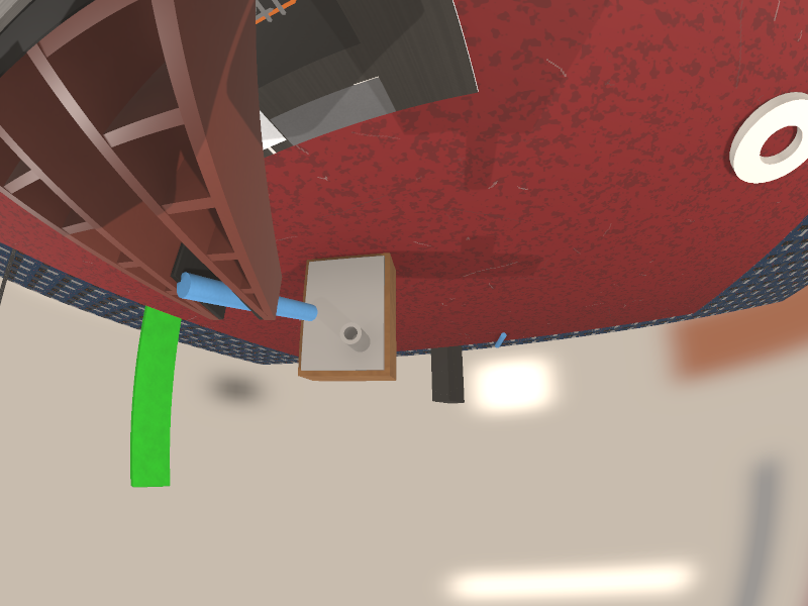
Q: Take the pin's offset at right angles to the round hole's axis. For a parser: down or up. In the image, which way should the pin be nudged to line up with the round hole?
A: up
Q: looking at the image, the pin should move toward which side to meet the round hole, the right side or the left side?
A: the right side
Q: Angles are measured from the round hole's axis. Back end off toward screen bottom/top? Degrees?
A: Toward screen bottom, 10°
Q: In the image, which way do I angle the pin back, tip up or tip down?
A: Tip down
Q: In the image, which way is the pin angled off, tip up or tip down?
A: Tip up
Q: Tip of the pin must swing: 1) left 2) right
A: 1
